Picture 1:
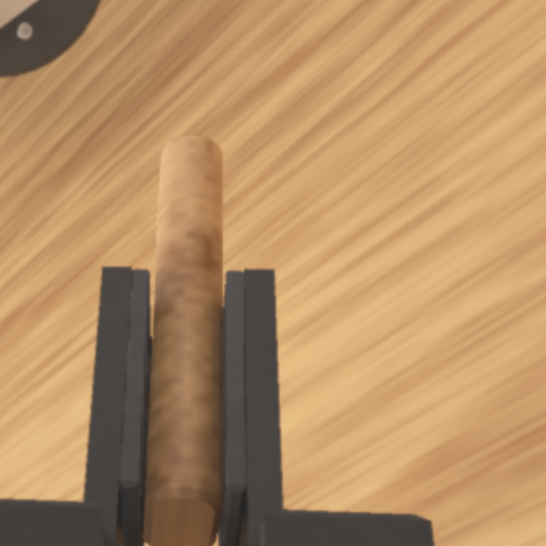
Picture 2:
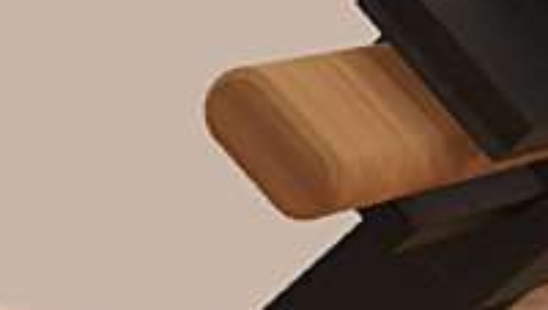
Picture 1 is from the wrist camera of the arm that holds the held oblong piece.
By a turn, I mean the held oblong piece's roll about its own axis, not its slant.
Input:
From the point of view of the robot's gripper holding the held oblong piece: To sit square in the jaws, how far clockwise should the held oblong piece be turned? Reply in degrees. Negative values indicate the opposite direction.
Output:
-3
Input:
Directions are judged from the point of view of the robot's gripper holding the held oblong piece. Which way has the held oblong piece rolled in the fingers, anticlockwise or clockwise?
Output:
clockwise
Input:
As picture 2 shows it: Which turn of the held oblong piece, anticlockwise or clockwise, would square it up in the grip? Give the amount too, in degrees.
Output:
3° clockwise
